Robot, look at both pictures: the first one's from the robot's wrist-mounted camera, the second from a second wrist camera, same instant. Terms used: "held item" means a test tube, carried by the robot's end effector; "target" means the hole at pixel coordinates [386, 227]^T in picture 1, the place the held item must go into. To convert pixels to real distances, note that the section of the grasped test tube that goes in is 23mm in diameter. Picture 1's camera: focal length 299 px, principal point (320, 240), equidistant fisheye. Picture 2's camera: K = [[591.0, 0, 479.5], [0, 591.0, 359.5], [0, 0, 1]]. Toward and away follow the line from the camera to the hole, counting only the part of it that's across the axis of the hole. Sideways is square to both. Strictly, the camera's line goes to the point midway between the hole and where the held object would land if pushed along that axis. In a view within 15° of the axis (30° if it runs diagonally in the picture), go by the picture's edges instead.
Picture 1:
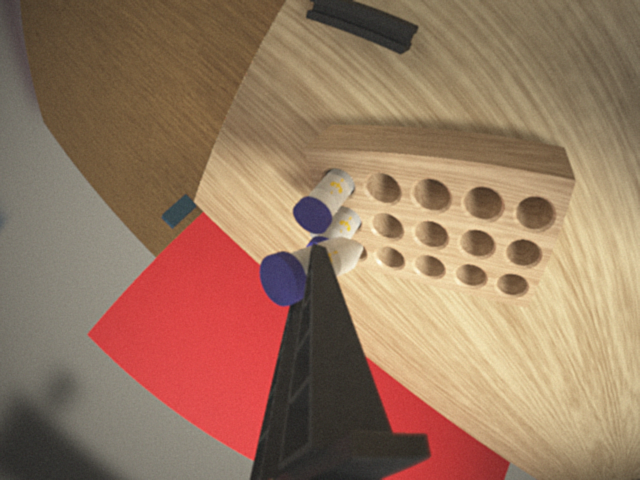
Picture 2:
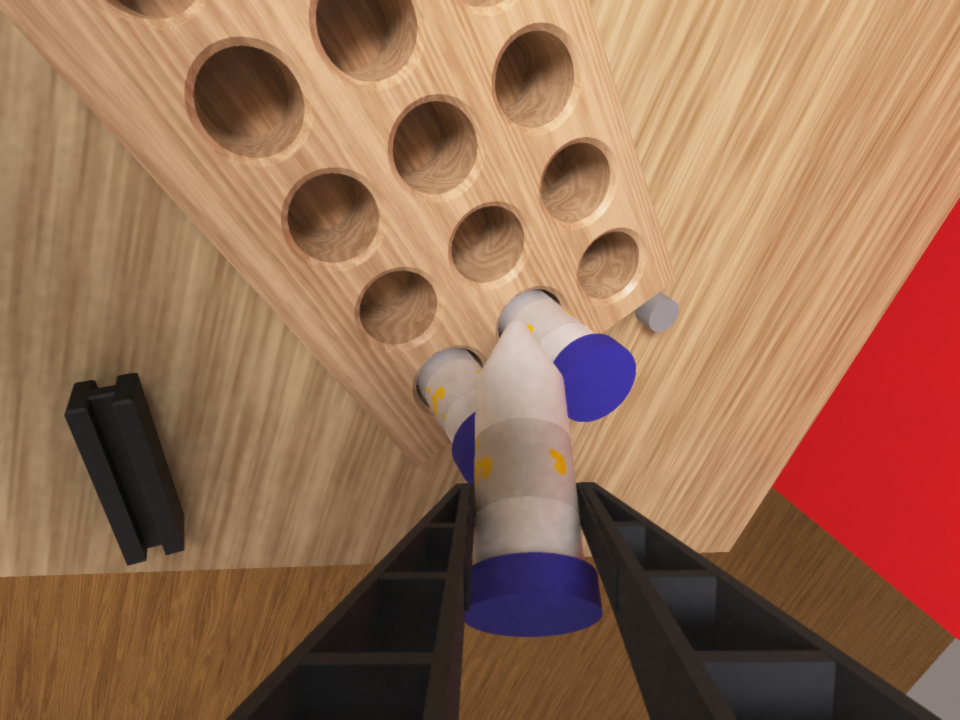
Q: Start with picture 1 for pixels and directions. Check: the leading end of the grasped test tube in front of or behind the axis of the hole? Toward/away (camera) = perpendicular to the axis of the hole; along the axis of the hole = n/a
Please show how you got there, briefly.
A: Picture 1: tip at (359, 246), hole at (386, 227)
Picture 2: tip at (516, 328), hole at (491, 247)
Let g be the gap along the axis, d the offset away from picture 1's camera, and s the offset to the right in picture 1
s ≈ -10.1 mm
In picture 1 it looks 20.6 mm out along the axis: 0.72 g + 0.69 d + 0.02 s = 20.6
In picture 2 it looks 13.2 mm across the axis (down is positive): -0.68 d - 0.74 s = 13.2
Solving: g = 37.0 mm, d = -8.4 mm
Final answer: In front
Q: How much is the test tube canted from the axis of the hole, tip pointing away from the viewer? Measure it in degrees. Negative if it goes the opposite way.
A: 23
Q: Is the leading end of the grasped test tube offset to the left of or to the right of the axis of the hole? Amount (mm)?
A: Left, 10.1 mm
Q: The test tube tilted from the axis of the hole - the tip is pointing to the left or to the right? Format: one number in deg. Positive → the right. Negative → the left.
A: 19
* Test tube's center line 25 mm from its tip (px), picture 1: (338, 255)
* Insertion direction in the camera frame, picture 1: [0.49, -0.66, 0.57]
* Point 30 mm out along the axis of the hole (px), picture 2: (533, 280)
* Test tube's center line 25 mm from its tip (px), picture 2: (520, 399)
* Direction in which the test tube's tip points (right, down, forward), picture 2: [0.00, -0.76, 0.64]
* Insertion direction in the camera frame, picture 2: [-0.39, -0.47, 0.79]
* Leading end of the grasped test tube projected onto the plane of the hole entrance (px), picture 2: (467, 280)
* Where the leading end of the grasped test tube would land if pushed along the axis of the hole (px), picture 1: (379, 214)
